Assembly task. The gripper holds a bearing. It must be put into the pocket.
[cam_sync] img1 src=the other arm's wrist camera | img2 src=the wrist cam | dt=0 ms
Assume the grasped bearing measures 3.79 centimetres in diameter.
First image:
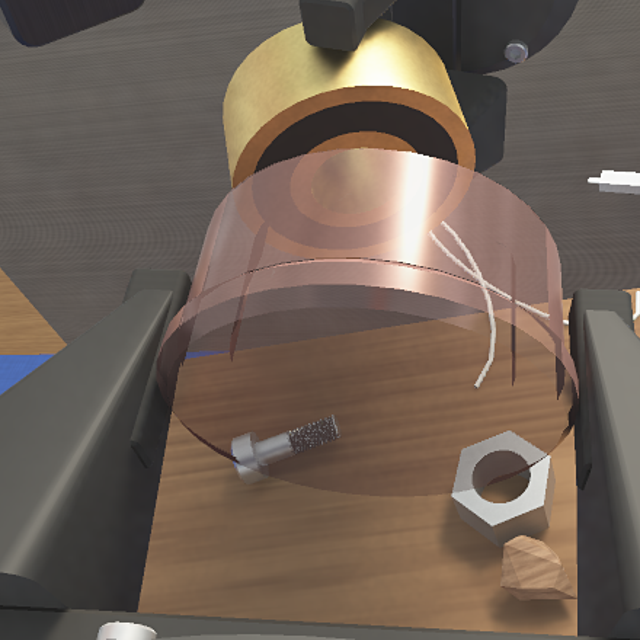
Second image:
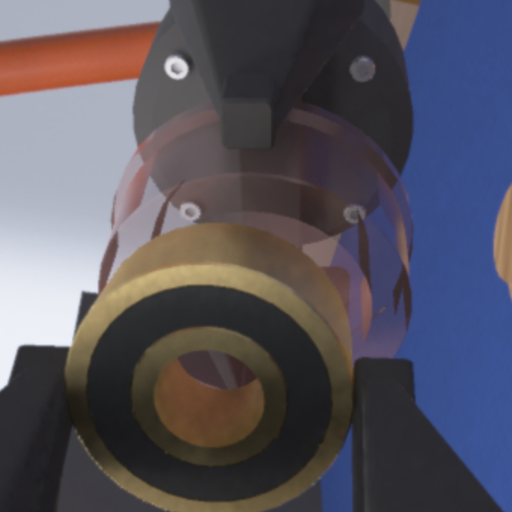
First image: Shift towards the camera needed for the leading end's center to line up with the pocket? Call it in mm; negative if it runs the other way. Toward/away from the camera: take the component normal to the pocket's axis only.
-2.6

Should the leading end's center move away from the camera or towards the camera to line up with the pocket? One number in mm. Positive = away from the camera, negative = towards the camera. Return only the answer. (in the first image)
2.6

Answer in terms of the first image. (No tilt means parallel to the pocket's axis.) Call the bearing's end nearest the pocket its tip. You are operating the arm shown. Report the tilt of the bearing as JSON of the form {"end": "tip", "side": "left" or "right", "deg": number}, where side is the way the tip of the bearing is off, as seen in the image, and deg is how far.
{"end": "tip", "side": "right", "deg": 16.5}

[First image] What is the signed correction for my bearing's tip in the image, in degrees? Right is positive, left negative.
-16.5°

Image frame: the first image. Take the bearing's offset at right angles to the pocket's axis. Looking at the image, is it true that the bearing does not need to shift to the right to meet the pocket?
No

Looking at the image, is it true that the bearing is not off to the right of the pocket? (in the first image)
Yes
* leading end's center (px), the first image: (357, 182)
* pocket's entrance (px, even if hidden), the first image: (384, 273)
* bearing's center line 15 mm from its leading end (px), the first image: (341, 117)
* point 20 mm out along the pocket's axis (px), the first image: (395, 175)
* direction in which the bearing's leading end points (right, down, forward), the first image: [0.24, 0.78, -0.58]
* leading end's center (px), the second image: (223, 346)
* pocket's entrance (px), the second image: (254, 311)
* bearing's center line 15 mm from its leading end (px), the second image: (210, 394)
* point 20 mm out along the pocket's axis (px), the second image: (245, 397)
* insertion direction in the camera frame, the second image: [0.03, -0.66, 0.75]
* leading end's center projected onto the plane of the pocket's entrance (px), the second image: (232, 284)
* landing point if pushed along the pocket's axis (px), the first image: (346, 257)

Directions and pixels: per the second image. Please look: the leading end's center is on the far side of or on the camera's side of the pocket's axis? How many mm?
camera's side, 4.8 mm

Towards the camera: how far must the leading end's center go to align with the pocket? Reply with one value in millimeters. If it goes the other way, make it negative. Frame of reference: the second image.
-4.8
